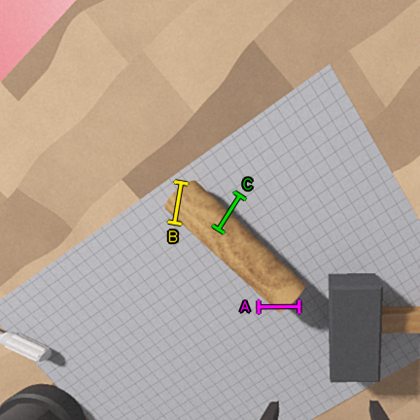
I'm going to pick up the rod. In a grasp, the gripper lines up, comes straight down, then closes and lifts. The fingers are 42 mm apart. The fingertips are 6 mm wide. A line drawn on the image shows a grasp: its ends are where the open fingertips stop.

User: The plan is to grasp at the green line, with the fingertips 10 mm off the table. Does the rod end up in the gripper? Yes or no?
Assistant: No
